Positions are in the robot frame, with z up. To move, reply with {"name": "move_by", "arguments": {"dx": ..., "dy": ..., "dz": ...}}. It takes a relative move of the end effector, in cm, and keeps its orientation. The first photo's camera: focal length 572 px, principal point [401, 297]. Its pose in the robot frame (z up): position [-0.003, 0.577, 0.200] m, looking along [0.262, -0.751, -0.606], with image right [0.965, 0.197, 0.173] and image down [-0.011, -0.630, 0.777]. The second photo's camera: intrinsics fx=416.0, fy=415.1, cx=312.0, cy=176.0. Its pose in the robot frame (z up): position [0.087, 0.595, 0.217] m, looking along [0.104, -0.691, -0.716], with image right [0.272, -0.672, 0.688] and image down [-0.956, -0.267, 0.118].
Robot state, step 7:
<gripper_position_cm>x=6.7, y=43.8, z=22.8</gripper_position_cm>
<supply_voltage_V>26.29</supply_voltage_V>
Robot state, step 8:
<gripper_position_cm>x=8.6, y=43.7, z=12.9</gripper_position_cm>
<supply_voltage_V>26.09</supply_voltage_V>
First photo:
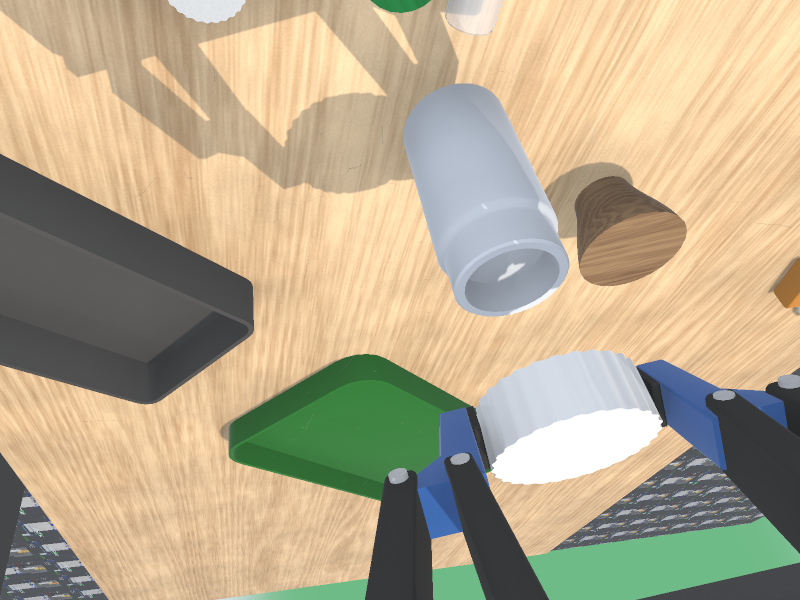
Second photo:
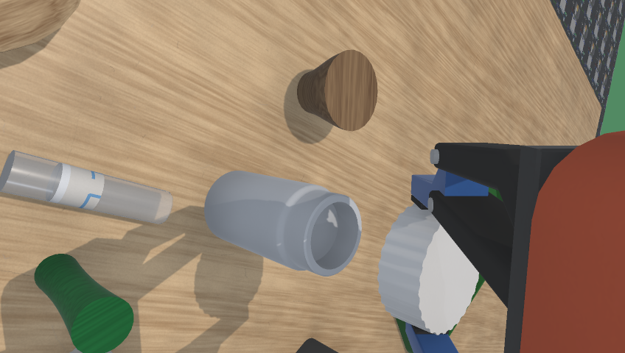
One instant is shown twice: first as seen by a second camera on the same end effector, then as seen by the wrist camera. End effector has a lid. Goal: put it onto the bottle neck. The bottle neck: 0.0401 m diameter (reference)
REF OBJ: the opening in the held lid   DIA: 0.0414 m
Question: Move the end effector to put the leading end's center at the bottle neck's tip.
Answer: {"name": "move_by", "arguments": {"dx": 0.0, "dy": 0.0, "dz": -4.3}}
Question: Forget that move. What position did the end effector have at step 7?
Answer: x=6.7, y=43.8, z=22.8
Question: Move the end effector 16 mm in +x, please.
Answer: {"name": "move_by", "arguments": {"dx": 1.6, "dy": 0.0, "dz": 0.0}}
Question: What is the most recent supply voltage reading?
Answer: 26.09 V
